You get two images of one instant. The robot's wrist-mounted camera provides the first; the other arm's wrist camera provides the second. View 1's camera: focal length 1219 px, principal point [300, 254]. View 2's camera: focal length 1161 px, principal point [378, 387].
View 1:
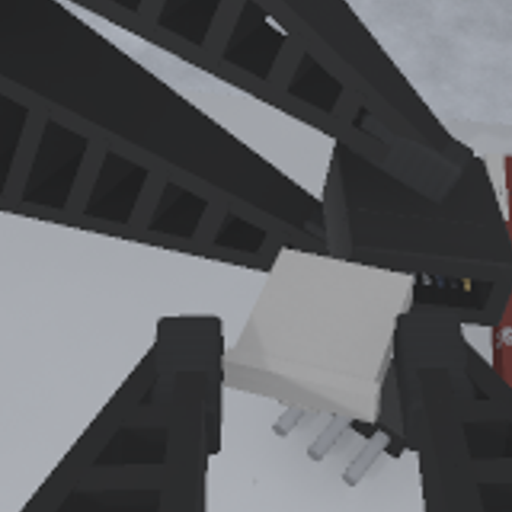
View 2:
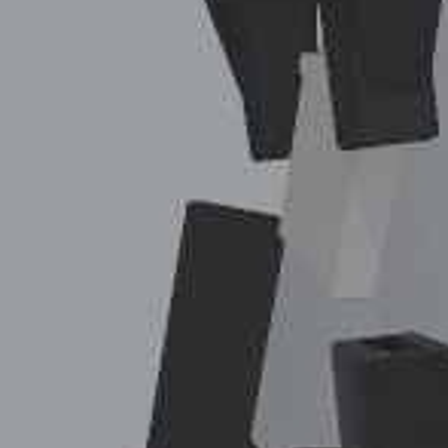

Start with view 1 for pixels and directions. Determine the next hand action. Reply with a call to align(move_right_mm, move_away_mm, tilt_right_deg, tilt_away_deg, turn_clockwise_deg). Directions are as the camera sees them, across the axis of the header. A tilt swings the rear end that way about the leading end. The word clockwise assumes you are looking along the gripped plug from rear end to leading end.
align(10.1, 14.3, 23, -4, 12)
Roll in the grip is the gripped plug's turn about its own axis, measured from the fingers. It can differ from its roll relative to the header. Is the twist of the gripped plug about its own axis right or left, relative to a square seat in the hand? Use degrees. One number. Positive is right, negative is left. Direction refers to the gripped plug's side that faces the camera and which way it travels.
-2.4
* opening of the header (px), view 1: [428, 289]
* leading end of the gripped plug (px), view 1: [347, 272]
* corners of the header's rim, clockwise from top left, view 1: [371, 268], [494, 282], [484, 310], [363, 297]
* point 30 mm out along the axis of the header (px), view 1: [466, 447]
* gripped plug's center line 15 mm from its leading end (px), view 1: [310, 361]
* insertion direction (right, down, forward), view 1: [-0.07, -0.61, 0.79]
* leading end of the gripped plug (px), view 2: [322, 267]
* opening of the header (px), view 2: [391, 344]
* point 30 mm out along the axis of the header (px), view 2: [366, 87]
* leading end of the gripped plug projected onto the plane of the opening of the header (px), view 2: [333, 368]
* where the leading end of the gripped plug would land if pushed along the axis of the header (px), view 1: [339, 222]
